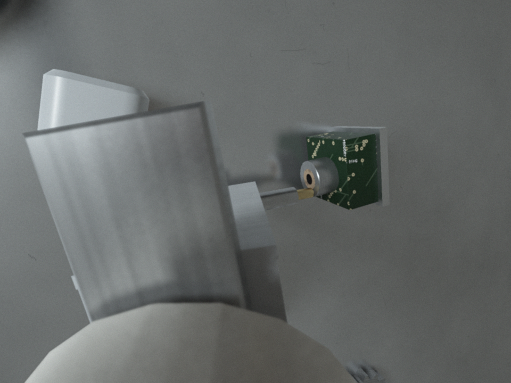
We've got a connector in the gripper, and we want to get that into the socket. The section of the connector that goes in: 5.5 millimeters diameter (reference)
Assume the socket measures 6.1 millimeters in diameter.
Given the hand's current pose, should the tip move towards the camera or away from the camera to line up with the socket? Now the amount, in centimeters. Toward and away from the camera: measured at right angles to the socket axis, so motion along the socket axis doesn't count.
Away, 0.01 cm

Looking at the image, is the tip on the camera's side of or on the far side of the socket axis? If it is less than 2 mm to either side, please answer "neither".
neither

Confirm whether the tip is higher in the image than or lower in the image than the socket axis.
Lower

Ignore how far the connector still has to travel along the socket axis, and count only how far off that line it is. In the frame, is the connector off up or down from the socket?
down

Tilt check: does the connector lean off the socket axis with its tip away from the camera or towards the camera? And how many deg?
Away, 1 degree

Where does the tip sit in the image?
(312, 192)

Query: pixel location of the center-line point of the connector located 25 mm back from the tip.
(270, 200)

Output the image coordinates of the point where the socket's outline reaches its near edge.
(311, 178)

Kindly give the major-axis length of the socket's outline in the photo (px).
11 px

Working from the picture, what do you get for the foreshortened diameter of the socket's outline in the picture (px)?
5 px

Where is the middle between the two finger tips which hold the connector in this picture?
(245, 202)

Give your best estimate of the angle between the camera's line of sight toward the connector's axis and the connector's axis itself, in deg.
60 degrees

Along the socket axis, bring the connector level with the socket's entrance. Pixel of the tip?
(312, 192)

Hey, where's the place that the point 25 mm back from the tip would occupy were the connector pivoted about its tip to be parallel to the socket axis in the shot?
(270, 203)

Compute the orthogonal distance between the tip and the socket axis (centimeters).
0.73 cm
